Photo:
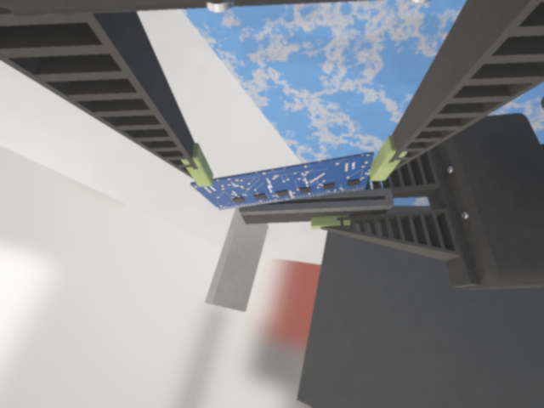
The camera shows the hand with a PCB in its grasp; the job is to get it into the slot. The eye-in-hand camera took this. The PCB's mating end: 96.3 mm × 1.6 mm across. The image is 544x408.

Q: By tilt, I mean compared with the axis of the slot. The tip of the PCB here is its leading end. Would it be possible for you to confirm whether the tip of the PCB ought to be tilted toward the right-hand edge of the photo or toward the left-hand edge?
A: It ought to be tilted toward the left-hand edge.
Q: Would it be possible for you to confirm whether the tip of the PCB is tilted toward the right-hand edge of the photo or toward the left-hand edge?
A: It is tilted toward the right-hand edge.
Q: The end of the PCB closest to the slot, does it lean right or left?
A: It leans right.
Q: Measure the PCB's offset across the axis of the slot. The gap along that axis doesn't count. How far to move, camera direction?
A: 7.1 mm away from the camera.
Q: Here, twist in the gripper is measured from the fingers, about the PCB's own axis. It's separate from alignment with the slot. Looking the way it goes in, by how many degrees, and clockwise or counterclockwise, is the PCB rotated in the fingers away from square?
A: It's rotated 2° counterclockwise away from square.
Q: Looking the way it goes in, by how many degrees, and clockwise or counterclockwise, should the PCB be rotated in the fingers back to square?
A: It should be rotated 2° clockwise back to square.
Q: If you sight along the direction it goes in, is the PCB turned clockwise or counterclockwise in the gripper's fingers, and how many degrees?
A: Counterclockwise, 2 degrees
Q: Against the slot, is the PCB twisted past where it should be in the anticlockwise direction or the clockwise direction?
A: anticlockwise
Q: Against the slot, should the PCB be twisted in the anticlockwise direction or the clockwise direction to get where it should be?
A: clockwise
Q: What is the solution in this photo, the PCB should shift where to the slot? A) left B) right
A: B
